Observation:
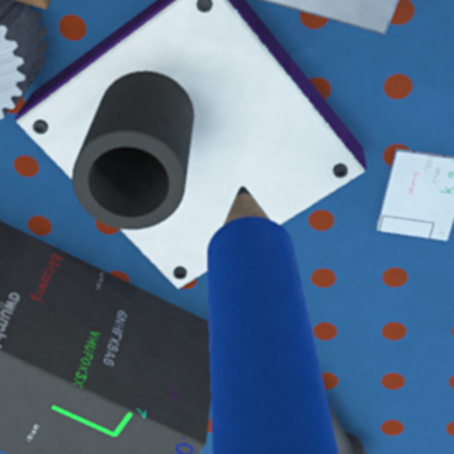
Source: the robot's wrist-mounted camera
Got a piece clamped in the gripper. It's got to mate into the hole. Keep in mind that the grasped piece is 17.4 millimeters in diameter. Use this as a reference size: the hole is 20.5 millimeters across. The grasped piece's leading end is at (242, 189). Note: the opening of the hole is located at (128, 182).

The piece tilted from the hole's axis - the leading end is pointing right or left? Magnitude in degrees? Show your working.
Leading end at (242, 189)
50 mm back along its center line: (262, 355)
If it were straight, that would be at (245, 353)
The difference has a component of 18.1 px right
At about 6.12 px/mm, that's 18.1 / 6.12 = 3.0 mm
Its rear end leans asin(3.0 / 50) = 3° that way, so its leading end points left
So: Left, 3 deg
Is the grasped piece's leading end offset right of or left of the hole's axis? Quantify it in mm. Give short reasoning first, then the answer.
Leading end at (242, 189), hole at (128, 182)
Gap along the axis ≈ 14.2 mm
Pushed straight in, it lands at (242, 158)
Its miss has a component of 109.4 px right
Scale that way ≈ 4.02 px/mm
Offset = 109.4 / 4.02 = 27.2 mm
So: Right, 27.2 mm
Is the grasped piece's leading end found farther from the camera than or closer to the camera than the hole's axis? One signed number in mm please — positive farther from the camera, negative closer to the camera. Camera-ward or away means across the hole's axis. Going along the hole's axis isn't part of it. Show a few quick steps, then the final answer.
Leading end at (242, 189), hole at (128, 182)
Gap along the axis ≈ 14.2 mm
Pushed straight in, it lands at (242, 158)
Its miss has a component of 38.5 px closer to the camera
Scale that way ≈ 3.51 px/mm
Offset = 38.5 / 3.51 = 11.0 mm
So: -11.0
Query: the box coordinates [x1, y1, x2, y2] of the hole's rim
[88, 146, 169, 217]
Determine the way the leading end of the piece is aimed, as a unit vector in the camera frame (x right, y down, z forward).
[-0.03, -0.37, 0.93]
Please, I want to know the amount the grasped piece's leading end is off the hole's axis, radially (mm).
29.3 mm
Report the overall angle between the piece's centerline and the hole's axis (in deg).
3 deg
